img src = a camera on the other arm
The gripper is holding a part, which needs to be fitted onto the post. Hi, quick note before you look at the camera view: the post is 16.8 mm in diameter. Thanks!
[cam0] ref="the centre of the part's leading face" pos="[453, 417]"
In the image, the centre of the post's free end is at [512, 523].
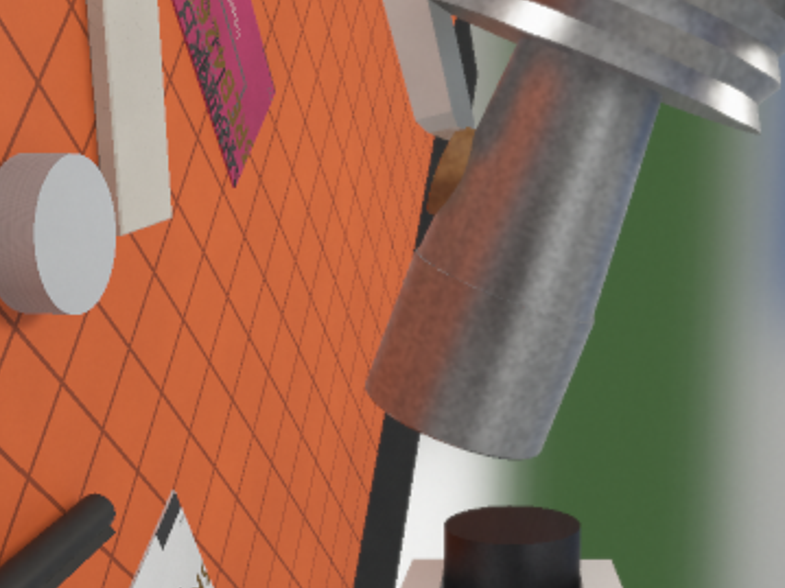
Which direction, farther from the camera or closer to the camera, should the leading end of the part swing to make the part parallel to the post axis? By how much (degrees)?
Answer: Closer, 5°

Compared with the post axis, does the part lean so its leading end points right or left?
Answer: Left

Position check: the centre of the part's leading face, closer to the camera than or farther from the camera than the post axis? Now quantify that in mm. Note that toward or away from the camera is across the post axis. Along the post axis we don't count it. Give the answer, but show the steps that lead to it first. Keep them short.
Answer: Leading end at [453, 417], post at [512, 523]
Gap along the axis ≈ 13.7 mm
Pushed straight on, it lands at [452, 529]
Its miss has a component of 5.2 px closer to the camera
Scale that way ≈ 2.36 px/mm
Offset = 5.2 / 2.36 = 2.2 mm
=> Closer, 2.2 mm

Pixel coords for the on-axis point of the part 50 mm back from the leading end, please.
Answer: [611, 16]

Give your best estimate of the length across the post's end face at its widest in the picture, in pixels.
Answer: 137 px

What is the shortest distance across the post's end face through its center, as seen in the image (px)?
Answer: 39 px

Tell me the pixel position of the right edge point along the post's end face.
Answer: [580, 523]

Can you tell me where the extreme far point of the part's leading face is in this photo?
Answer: [458, 394]

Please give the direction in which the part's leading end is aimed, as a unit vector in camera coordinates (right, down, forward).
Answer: [-0.37, 0.91, 0.17]
